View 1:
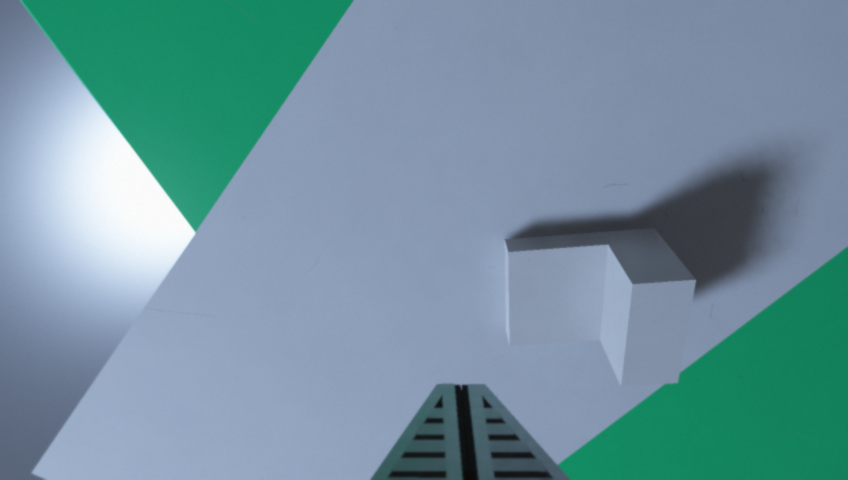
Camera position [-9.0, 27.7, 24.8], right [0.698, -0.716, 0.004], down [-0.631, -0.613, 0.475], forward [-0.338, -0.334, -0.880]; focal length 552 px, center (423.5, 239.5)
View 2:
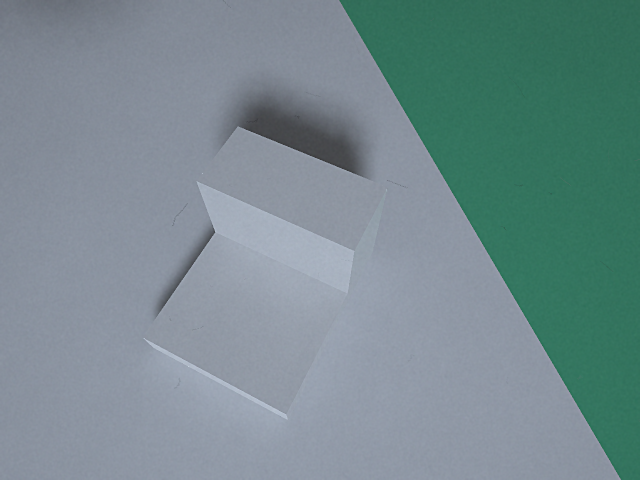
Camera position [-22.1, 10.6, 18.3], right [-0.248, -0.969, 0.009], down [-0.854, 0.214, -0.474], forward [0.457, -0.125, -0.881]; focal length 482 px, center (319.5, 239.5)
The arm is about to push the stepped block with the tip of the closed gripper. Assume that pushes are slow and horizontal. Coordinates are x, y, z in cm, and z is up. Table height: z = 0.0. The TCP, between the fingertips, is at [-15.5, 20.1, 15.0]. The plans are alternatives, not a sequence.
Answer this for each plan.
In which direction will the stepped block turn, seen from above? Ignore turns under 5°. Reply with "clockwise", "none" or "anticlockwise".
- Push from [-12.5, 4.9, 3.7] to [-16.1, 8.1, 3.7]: clockwise
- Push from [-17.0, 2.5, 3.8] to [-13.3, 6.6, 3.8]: anticlockwise
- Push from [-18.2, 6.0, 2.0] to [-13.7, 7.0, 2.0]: anticlockwise
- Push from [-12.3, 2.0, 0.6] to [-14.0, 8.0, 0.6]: clockwise
